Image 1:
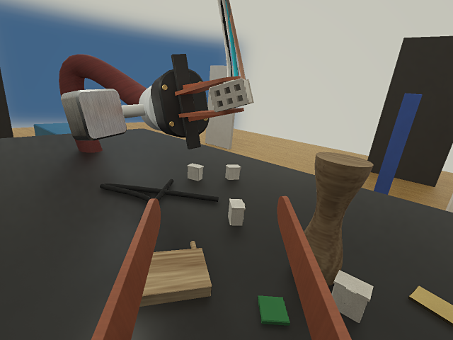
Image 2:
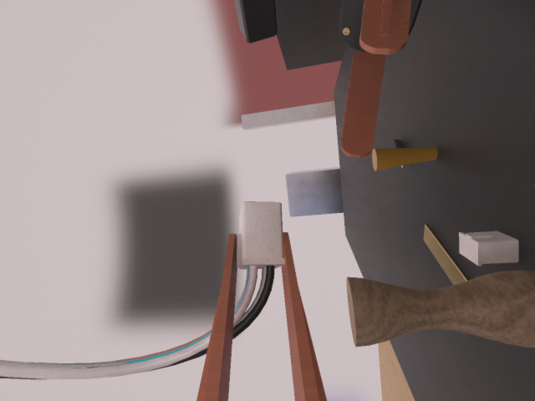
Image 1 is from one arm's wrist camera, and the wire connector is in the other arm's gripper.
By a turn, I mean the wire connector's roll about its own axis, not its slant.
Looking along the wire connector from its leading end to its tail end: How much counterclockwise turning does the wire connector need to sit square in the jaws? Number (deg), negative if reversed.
-7
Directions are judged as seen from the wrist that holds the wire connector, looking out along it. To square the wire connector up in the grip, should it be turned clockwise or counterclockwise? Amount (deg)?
Counterclockwise, 7°
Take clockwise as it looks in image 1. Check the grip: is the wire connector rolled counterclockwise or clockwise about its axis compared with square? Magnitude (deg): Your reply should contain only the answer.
Counterclockwise, 7°
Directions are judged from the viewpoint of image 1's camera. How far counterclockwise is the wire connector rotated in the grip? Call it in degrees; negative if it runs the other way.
+7
